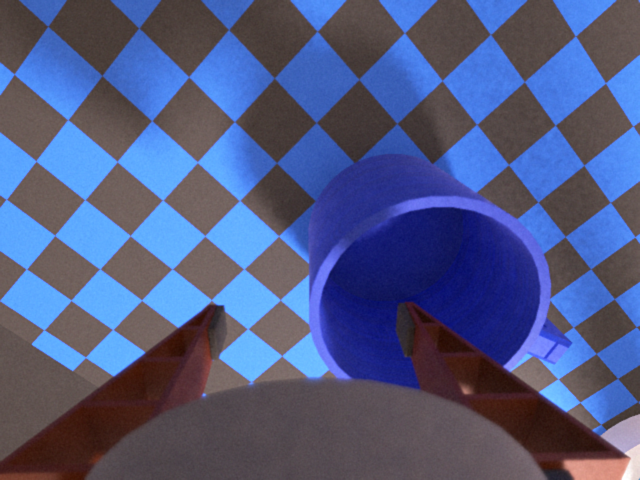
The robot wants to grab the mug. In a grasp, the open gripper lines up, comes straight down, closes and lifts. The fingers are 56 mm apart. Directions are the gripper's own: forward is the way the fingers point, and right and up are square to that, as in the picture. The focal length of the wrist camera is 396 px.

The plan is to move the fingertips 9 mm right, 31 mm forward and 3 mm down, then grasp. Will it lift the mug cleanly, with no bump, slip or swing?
Yes.
